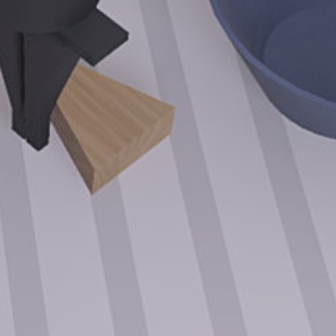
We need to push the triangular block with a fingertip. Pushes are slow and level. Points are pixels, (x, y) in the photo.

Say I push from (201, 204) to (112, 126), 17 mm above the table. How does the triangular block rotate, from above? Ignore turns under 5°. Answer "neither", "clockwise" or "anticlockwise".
neither
